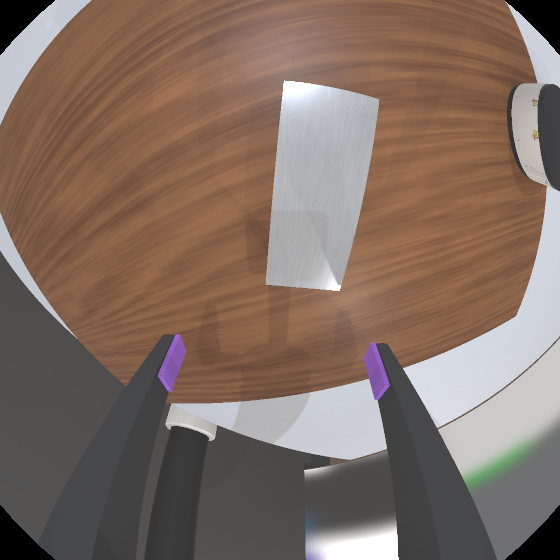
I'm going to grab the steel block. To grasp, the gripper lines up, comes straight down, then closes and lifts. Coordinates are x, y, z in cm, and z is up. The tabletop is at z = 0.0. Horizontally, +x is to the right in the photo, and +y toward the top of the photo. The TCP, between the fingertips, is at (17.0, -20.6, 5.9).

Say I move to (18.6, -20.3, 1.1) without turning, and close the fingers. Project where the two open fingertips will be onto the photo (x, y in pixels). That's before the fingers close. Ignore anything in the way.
(231, 282) and (369, 288)

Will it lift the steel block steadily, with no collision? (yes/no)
no

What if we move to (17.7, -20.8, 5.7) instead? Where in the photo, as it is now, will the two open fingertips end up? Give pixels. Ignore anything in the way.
(199, 345) and (377, 350)

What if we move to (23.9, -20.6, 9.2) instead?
(342, 415) and (492, 381)

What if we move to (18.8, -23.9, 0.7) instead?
(242, 321) and (359, 324)
